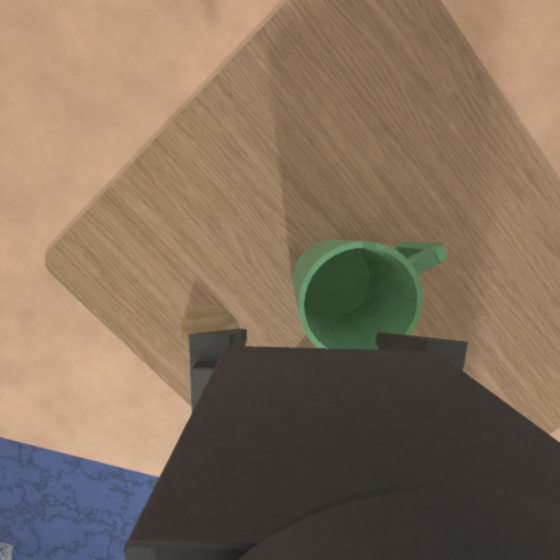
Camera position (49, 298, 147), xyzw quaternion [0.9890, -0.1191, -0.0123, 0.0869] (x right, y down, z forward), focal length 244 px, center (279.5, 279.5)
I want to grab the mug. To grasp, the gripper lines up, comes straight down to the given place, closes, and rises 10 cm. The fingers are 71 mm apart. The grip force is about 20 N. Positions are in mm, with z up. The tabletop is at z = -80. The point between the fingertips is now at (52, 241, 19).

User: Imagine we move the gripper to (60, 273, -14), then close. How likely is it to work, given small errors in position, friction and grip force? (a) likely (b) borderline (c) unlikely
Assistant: a

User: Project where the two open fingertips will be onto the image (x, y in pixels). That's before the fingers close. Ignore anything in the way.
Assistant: (252, 267) and (359, 270)

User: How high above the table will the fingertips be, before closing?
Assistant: 66 mm

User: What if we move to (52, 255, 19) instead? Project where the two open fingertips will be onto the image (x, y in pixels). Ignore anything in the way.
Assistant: (240, 310) and (371, 314)

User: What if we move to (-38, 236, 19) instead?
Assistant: (96, 377) and (220, 381)
